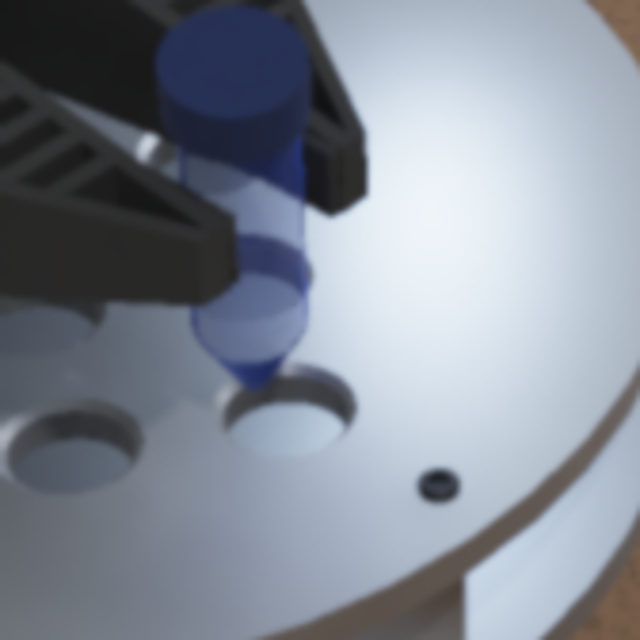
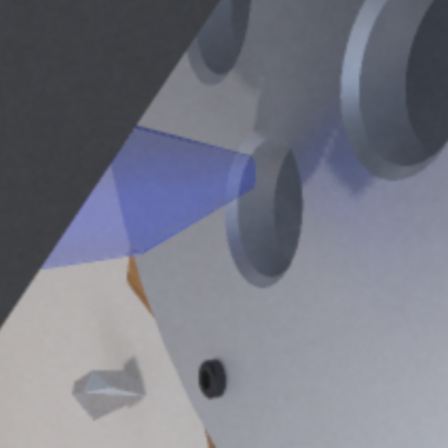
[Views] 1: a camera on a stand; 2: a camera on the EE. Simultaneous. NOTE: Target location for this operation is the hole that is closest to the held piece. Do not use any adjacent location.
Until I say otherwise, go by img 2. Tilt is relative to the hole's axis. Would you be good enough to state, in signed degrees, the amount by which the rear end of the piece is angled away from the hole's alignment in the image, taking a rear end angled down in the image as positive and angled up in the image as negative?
+3°

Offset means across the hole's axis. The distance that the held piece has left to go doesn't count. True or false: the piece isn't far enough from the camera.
True

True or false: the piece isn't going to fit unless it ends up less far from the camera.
False

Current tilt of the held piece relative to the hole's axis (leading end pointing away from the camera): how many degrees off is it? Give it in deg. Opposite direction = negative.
-12

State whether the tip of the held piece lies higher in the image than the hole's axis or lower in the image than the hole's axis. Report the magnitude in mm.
Higher, 3.7 mm

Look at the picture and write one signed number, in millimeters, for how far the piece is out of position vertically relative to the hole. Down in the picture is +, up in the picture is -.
-3.7 mm
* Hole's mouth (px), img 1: (285, 408)
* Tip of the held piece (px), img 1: (254, 379)
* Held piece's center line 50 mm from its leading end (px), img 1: (234, 75)
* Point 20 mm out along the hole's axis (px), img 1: (278, 266)
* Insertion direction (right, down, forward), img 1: [-0.12, 0.78, 0.61]
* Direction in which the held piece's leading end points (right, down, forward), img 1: [-0.16, 0.64, 0.75]
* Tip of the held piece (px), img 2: (251, 172)
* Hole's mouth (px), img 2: (260, 210)
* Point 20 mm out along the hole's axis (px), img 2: (66, 232)
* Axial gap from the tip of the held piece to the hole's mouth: 2.0 mm
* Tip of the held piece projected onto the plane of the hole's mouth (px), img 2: (271, 170)
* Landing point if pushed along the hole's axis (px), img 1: (255, 393)

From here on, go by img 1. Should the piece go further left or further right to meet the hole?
right

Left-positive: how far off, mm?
3.1 mm
